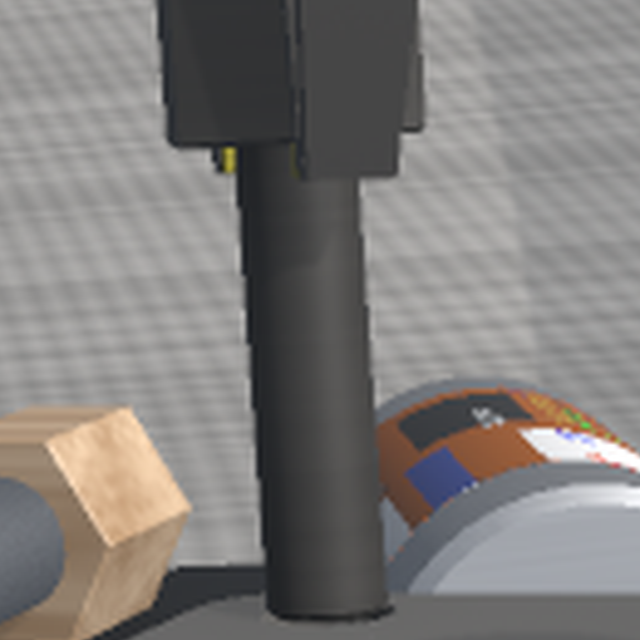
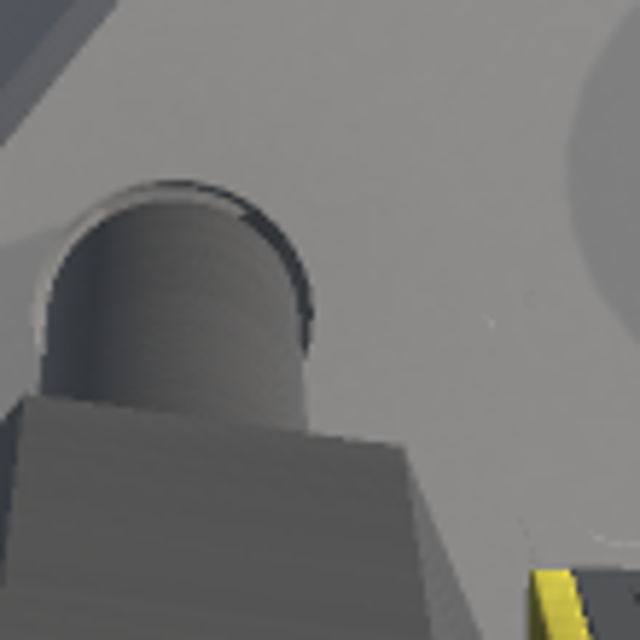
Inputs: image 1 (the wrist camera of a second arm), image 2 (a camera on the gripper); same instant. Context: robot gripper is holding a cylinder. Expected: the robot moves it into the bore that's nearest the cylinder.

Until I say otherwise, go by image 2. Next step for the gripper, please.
It's lined up and straight, so push it straight in.
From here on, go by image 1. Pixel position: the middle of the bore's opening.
(327, 614)
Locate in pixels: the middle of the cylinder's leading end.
(327, 612)
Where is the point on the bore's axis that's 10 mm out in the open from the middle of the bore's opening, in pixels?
(320, 503)
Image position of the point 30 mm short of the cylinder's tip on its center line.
(304, 279)
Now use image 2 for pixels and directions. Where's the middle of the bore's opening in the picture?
(172, 315)
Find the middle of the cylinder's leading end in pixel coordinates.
(172, 315)
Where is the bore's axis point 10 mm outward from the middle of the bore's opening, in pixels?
(171, 391)
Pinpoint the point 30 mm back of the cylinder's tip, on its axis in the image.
(169, 578)
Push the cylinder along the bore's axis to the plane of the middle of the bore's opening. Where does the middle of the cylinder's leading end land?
(172, 314)
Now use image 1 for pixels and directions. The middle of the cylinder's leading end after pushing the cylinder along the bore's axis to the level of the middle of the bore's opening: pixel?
(328, 614)
